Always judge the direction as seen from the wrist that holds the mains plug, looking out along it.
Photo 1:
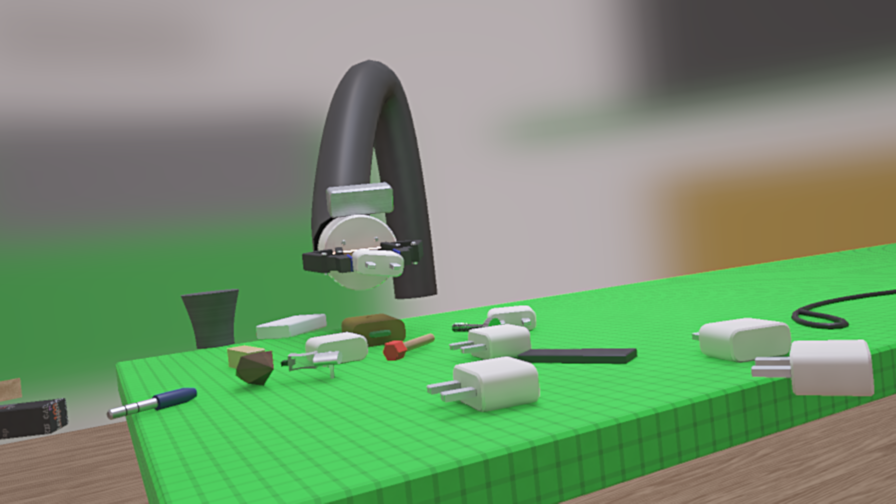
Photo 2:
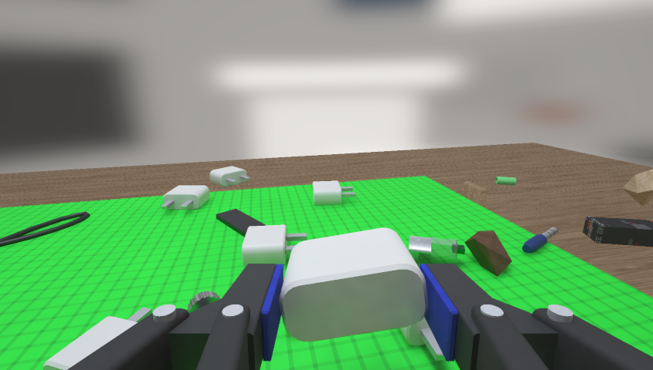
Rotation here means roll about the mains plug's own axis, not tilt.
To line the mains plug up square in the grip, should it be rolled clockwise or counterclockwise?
clockwise
